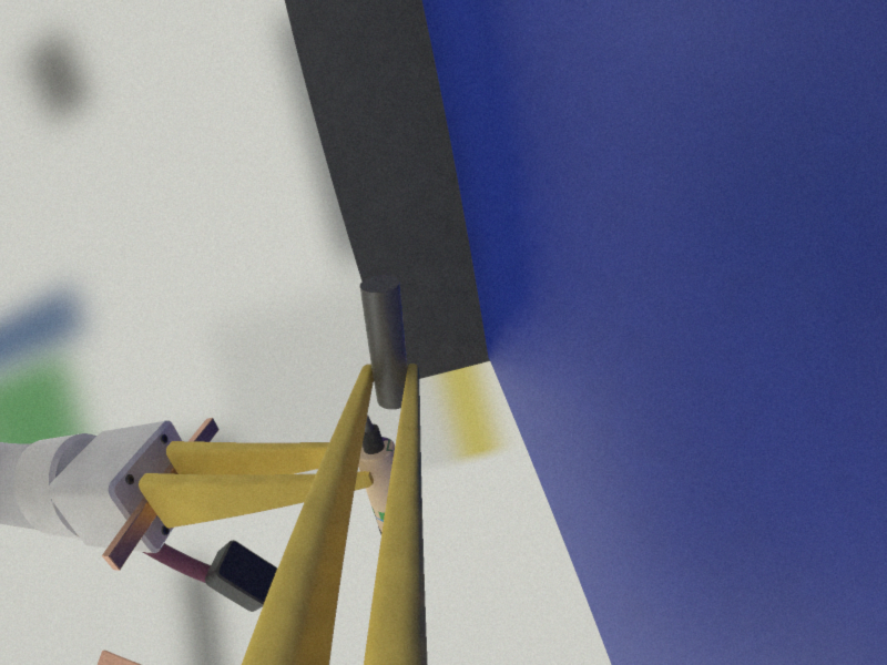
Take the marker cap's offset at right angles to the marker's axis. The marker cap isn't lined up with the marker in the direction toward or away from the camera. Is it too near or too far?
Too near
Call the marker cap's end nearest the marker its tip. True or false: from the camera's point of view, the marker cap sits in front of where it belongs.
True
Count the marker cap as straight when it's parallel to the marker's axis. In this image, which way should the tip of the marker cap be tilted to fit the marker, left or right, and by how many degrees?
Right, 3.6 degrees
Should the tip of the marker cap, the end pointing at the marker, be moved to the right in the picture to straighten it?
Yes
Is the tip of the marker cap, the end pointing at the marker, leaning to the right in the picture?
No
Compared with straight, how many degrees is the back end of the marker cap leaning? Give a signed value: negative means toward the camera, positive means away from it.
-11.4°
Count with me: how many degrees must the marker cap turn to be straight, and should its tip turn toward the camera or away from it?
11.4 degrees, toward the camera.
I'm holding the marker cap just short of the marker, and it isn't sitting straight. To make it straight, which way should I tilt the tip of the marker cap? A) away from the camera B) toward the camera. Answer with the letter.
B
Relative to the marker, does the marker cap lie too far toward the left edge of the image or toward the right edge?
It lies too far toward the right edge.
